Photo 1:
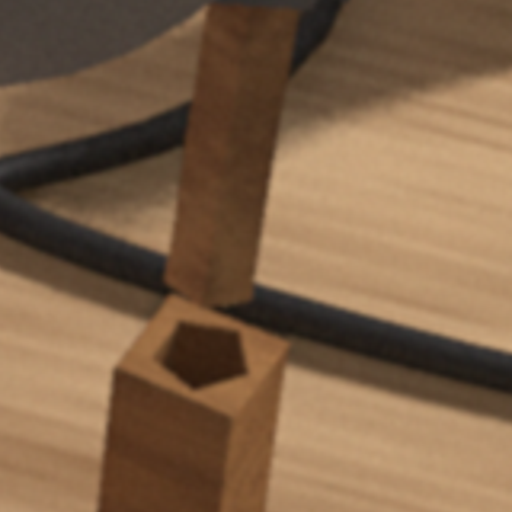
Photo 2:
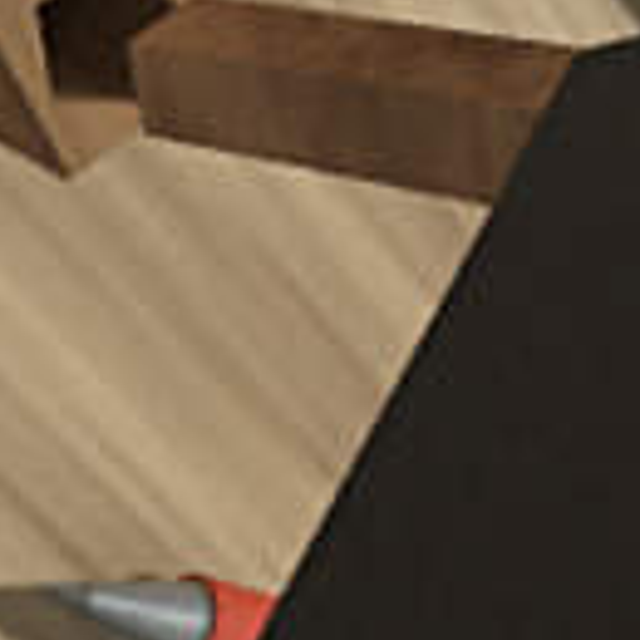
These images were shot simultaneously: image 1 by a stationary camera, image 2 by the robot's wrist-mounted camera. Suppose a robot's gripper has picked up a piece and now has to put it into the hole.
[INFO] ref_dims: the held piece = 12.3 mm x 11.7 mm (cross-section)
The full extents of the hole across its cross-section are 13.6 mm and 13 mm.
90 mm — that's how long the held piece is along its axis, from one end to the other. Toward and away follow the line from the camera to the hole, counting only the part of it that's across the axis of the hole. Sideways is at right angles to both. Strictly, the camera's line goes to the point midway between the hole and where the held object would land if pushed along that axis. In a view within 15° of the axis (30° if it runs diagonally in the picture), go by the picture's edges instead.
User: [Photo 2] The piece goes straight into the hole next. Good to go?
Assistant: No. Tilt the piece's back end 9.0° toward the bottom of the picture and 3.3° nearer to the camera, pivoting on its tip. Roll it 3.4° anticlockwise, as seen from its back end. Then push it straight in.
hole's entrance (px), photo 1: x=201, y=354
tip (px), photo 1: x=210, y=285
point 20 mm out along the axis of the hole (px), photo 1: x=214, y=250
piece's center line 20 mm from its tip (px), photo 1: x=229, y=164
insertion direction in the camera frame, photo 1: [-0.12, 0.75, 0.65]
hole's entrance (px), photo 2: x=107, y=35
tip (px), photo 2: x=186, y=72
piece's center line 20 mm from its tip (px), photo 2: x=348, y=101
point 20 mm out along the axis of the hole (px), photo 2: x=229, y=91
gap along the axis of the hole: 13.4 mm
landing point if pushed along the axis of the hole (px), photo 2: x=106, y=35
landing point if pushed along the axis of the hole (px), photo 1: x=201, y=354

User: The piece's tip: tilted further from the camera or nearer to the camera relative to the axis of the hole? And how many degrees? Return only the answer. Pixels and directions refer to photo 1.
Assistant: nearer, 9.5°
